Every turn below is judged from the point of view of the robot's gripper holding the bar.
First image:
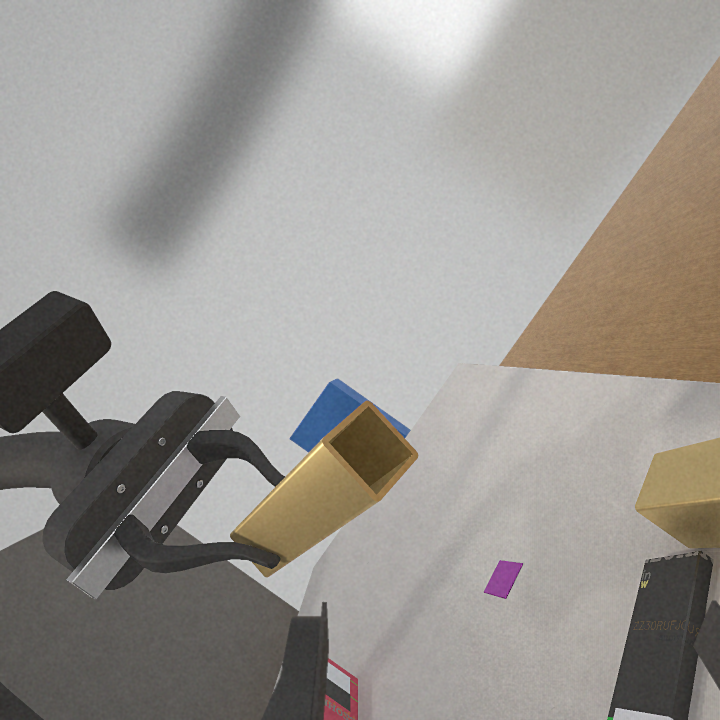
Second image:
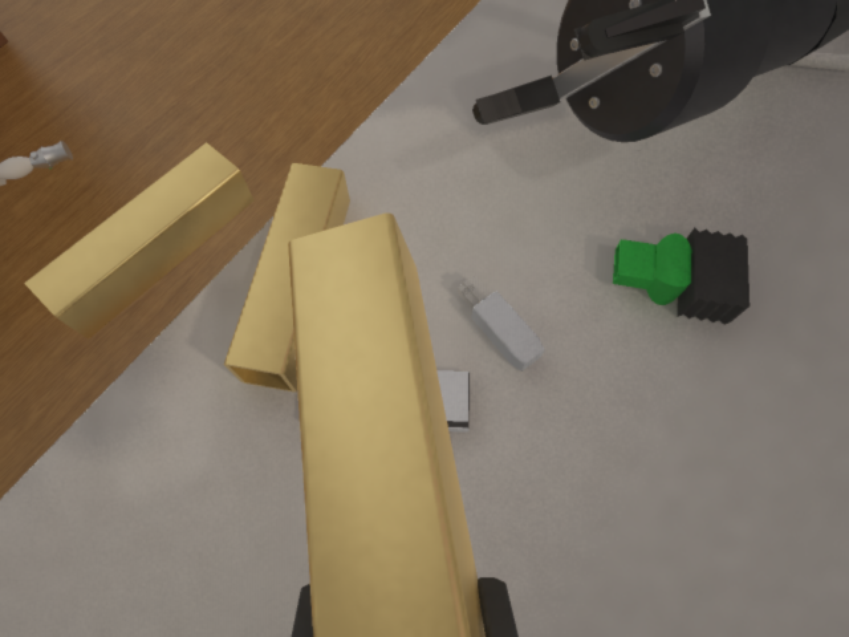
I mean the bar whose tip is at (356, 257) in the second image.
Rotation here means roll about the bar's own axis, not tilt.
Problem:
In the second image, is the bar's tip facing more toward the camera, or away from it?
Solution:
Away

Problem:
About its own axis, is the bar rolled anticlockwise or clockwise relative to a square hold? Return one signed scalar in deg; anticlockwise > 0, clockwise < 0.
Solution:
15

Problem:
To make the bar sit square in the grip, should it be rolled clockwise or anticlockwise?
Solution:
Clockwise
